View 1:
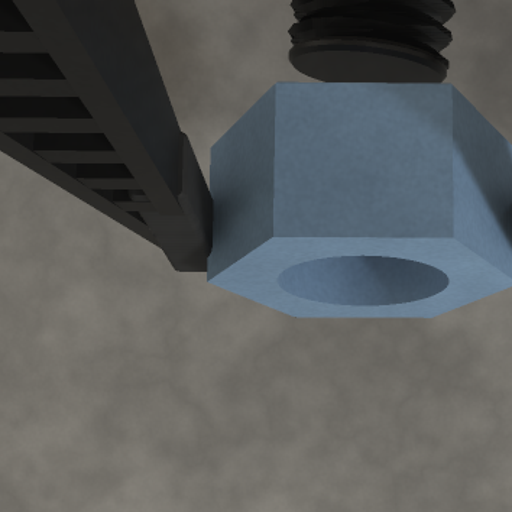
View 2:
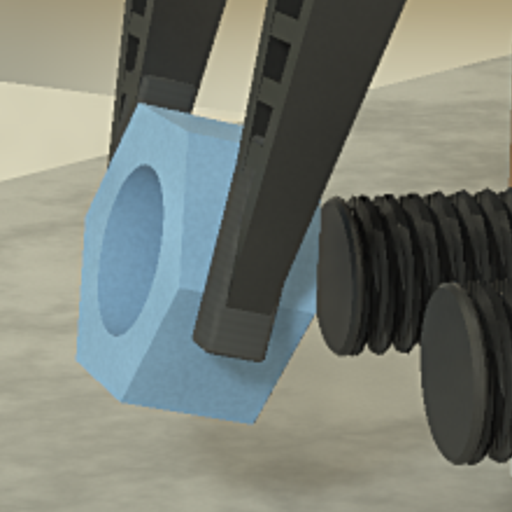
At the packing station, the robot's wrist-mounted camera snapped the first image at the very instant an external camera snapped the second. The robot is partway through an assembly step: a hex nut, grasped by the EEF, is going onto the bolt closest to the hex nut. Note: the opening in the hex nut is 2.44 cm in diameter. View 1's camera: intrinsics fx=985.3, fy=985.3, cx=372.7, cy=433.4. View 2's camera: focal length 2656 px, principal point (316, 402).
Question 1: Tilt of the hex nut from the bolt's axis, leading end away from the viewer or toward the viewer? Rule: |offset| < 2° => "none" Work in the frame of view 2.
away
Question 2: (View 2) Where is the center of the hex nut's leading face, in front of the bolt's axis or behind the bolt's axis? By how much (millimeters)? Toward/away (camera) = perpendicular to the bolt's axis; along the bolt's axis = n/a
1 mm in front
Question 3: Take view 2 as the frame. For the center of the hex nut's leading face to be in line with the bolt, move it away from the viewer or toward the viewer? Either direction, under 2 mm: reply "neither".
neither
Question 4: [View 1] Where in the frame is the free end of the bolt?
(367, 72)
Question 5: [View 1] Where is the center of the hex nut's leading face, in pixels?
(363, 146)
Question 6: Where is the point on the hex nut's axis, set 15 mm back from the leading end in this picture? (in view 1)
(363, 246)
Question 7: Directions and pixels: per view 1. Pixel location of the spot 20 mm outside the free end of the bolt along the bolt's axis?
(353, 212)
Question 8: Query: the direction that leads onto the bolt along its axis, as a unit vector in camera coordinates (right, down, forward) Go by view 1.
[0.10, -0.99, -0.11]
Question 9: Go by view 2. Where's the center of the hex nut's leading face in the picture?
(261, 275)
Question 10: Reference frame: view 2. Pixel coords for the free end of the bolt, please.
(331, 277)
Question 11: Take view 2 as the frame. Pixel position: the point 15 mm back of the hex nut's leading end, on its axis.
(165, 257)
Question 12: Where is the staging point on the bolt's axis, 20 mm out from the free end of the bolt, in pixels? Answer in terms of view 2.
(196, 283)
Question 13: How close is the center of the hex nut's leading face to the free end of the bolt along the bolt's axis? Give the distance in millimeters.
11 mm
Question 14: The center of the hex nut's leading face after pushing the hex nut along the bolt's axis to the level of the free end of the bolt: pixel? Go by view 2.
(332, 272)
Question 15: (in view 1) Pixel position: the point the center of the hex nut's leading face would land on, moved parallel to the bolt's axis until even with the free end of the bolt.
(371, 71)
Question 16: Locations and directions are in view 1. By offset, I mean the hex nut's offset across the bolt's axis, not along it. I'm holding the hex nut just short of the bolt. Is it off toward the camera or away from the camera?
It's off toward the camera.
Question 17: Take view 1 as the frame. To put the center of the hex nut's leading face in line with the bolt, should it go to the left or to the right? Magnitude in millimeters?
1 mm left
